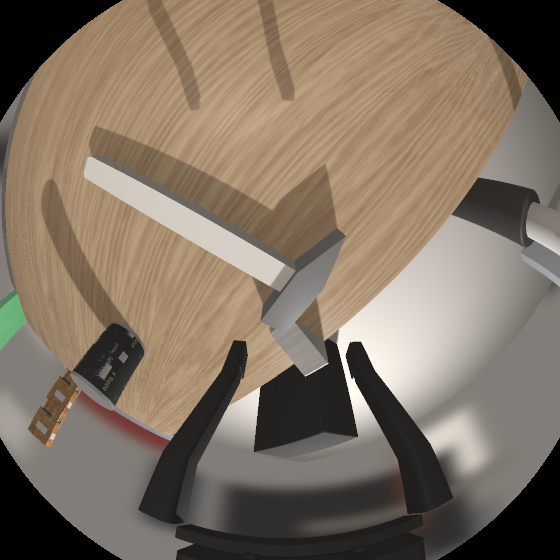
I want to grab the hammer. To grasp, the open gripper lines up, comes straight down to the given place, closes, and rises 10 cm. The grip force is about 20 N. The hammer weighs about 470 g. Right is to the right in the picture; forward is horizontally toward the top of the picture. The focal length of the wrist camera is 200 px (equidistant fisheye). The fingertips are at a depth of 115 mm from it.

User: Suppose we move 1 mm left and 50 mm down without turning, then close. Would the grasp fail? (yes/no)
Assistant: yes
